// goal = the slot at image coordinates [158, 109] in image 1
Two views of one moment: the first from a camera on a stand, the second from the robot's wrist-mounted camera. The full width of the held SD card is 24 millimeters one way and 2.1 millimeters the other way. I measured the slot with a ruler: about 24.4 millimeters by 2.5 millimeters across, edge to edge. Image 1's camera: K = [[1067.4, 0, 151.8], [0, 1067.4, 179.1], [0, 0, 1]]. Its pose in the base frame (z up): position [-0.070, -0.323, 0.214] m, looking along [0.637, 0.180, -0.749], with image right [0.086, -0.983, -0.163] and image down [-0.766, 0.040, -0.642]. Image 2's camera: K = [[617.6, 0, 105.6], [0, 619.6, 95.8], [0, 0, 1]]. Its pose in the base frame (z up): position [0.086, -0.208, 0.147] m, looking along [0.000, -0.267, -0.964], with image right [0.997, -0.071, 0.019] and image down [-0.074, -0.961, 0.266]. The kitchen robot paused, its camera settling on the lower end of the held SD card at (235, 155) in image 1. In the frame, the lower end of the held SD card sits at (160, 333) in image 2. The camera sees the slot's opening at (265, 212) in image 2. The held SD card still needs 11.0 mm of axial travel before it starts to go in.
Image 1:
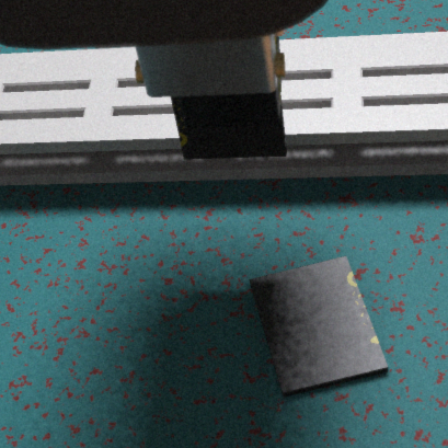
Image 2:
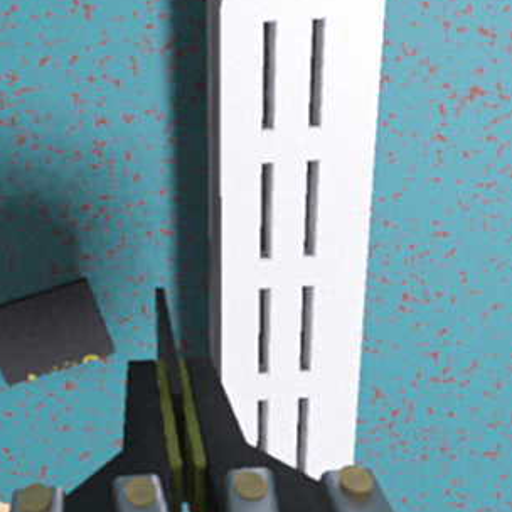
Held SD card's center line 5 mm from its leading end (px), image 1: (232, 140)
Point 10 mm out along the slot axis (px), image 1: (151, 82)
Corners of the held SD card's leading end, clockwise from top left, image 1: (184, 153), (286, 150), (286, 156), (183, 159)
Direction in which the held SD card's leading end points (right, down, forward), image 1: [0.16, 0.64, 0.75]
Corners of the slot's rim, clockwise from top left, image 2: (261, 163), (272, 163), (270, 259), (259, 259)
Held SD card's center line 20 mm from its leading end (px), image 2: (171, 399)
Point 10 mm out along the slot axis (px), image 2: (278, 233)
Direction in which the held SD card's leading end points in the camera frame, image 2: [-0.02, -0.27, 0.96]
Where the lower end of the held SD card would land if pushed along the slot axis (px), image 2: (156, 304)
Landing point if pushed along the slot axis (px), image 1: (239, 184)

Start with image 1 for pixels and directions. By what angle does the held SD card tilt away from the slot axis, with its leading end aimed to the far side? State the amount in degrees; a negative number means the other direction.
0

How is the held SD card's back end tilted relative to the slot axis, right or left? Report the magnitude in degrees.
0°

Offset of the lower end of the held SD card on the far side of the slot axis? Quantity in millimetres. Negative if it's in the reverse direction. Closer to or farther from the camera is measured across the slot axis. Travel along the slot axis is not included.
-30.7

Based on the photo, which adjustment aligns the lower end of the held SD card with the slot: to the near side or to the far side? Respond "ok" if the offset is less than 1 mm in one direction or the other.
Far side

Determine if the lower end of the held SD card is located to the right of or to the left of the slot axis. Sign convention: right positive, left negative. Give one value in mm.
16.4

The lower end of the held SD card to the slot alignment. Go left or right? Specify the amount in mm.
16.4 mm left

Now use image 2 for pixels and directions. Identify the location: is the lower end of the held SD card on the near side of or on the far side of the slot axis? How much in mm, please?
14.3 mm to the far side

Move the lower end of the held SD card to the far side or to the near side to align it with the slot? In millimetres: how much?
14.3 mm to the near side
